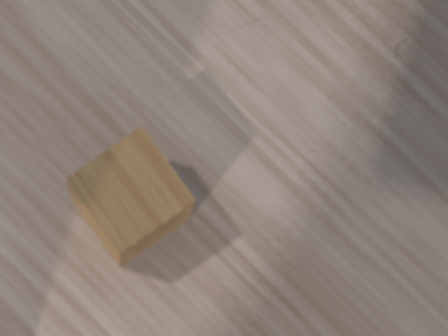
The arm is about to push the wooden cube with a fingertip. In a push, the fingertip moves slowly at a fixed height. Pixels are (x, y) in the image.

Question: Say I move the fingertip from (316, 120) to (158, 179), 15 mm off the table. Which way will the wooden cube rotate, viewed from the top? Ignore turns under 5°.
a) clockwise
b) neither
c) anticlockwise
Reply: b
